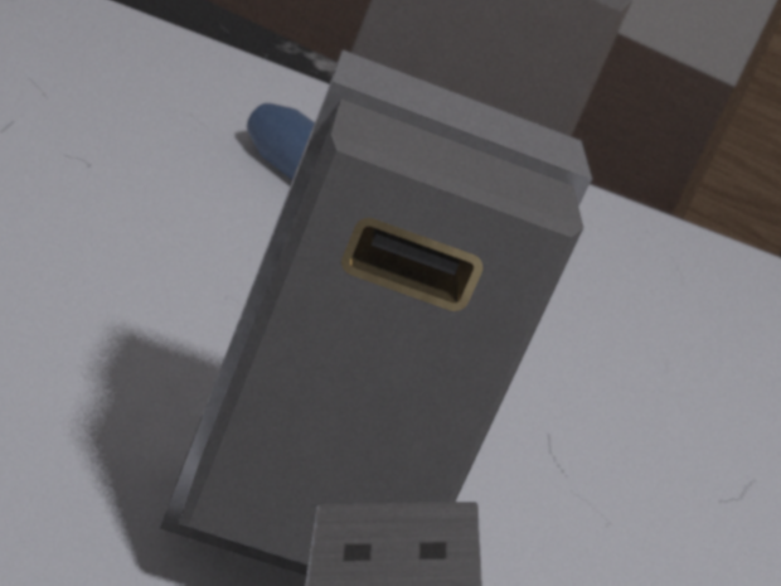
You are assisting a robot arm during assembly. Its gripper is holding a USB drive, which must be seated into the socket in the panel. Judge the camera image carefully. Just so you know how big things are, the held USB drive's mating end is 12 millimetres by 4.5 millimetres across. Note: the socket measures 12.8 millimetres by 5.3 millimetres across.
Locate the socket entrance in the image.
(412, 264)
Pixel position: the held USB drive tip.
(398, 526)
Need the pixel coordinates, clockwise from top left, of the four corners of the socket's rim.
(365, 223), (476, 264), (458, 304), (348, 265)
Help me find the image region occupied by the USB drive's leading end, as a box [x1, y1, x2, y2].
[316, 499, 478, 552]
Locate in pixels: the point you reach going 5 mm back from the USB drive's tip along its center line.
(396, 571)
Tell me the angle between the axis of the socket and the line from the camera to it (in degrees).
25°
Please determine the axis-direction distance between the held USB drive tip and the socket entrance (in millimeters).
43.0 mm
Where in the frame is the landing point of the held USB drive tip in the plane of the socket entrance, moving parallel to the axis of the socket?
(415, 273)
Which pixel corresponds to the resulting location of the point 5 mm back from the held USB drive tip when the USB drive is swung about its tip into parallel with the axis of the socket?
(395, 570)
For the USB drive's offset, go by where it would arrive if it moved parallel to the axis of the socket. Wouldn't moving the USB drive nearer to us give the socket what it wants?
Yes
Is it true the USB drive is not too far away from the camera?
No
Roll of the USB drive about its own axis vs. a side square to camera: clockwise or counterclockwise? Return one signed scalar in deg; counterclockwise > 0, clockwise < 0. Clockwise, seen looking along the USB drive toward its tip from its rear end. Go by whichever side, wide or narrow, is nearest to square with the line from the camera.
3
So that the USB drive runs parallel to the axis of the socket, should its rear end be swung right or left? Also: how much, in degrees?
left, 1°
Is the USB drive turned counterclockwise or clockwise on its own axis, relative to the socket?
counterclockwise
